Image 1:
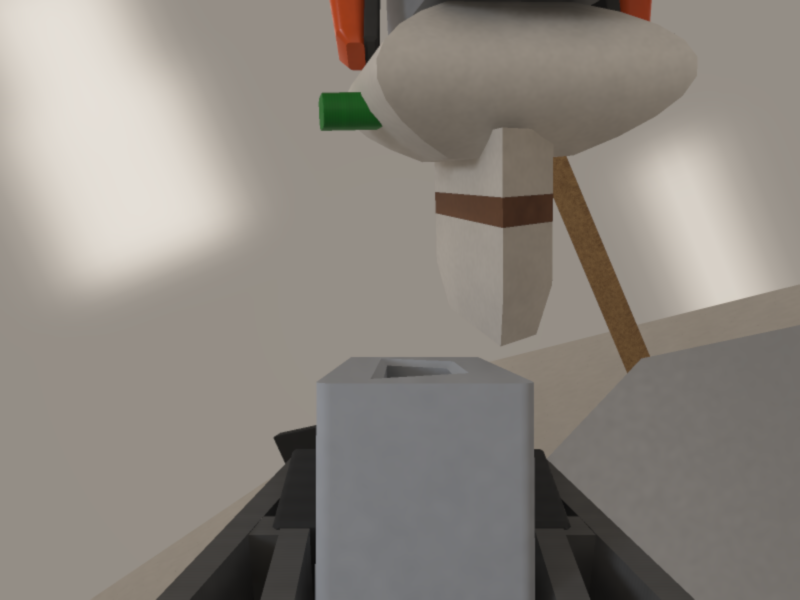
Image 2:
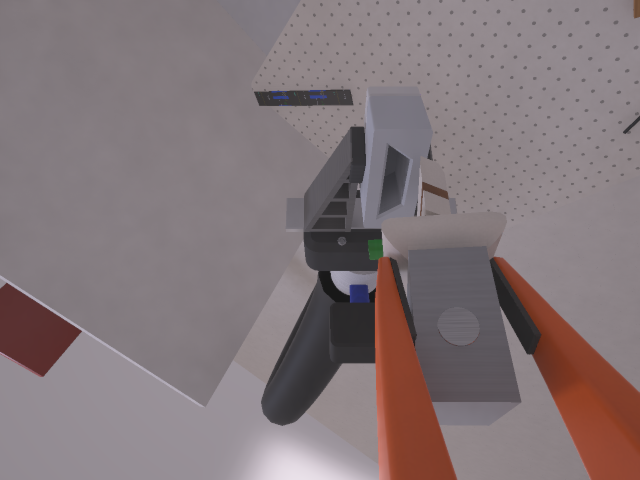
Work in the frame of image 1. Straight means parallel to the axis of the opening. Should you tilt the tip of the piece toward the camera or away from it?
toward
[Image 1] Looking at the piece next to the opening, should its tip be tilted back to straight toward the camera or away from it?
Its tip should be tilted back toward the camera.
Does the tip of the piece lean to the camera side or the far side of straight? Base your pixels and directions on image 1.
It leans to the far side, by 12°.
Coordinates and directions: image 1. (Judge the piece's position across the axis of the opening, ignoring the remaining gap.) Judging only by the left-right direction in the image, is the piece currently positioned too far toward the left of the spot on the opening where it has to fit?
No
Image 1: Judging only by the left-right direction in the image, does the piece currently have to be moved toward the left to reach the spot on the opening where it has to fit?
Yes
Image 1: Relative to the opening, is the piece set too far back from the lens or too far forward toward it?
Too far back from the lens, 8.0 mm.
